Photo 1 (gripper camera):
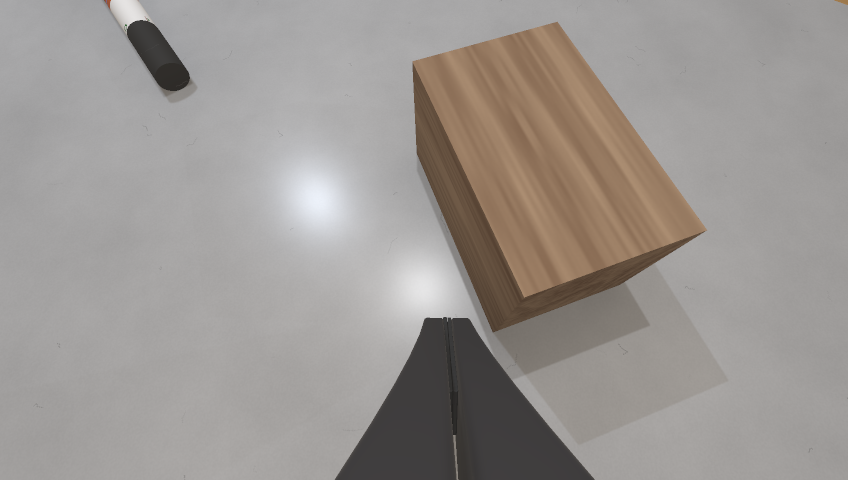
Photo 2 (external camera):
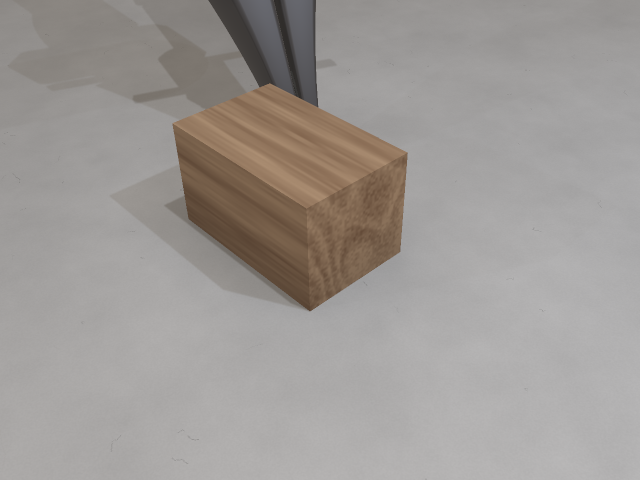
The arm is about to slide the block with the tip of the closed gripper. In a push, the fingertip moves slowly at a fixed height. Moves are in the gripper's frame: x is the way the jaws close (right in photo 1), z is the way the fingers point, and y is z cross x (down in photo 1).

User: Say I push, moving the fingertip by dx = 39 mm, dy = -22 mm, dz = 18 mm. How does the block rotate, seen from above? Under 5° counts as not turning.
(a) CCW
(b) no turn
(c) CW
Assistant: a

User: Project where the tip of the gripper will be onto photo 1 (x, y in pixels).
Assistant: (543, 264)

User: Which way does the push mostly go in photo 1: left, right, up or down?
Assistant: right

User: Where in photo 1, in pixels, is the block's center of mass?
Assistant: (524, 181)
